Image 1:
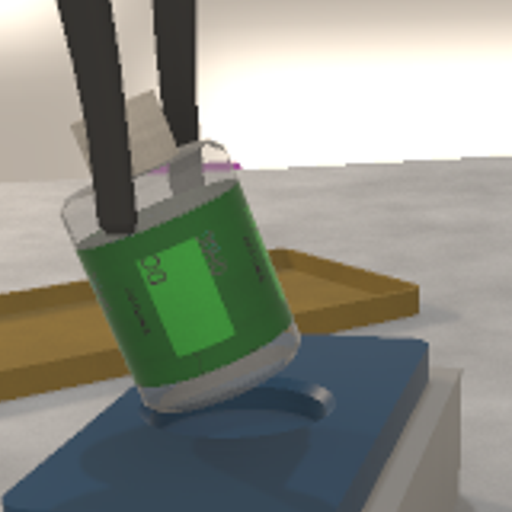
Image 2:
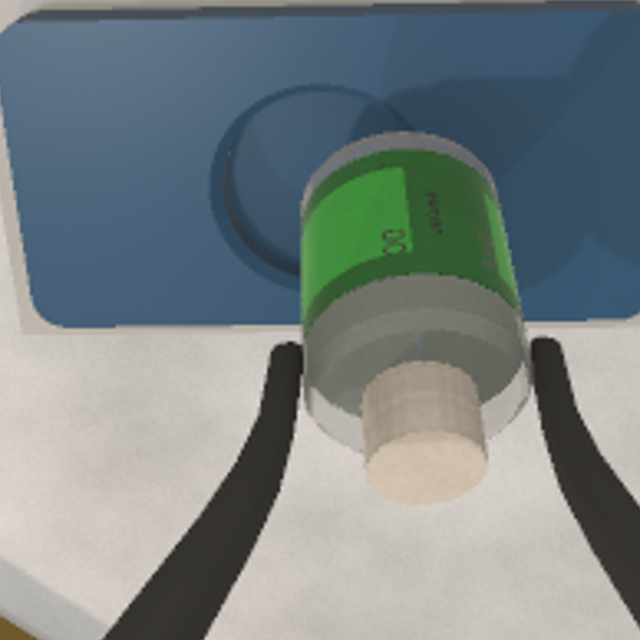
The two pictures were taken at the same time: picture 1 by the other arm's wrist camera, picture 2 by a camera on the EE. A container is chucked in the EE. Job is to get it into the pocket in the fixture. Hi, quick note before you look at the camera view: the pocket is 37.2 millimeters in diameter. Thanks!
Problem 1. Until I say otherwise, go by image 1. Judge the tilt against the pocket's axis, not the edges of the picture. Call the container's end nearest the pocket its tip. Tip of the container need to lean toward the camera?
No
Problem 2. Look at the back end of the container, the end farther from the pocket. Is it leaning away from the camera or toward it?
Away
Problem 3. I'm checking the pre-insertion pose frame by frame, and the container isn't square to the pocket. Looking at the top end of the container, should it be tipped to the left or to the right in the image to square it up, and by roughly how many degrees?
To the right, about 19°
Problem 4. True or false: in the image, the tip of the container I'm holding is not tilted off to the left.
True
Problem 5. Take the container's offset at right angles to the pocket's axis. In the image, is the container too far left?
Yes
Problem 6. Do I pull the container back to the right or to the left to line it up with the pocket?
right
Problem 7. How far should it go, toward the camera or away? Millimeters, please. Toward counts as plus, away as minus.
-14 mm
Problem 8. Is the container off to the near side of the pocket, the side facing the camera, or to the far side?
near
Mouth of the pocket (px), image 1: (237, 404)
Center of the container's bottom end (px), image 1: (226, 378)
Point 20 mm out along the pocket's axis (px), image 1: (233, 311)
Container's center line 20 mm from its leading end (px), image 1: (186, 285)
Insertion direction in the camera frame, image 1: [0.03, 0.93, 0.37]
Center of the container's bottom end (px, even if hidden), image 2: (399, 201)
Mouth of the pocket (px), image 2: (323, 193)
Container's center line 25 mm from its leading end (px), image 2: (410, 307)
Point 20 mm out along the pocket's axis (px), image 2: (314, 238)
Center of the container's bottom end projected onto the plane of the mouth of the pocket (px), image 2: (399, 180)
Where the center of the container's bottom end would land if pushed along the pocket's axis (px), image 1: (228, 426)
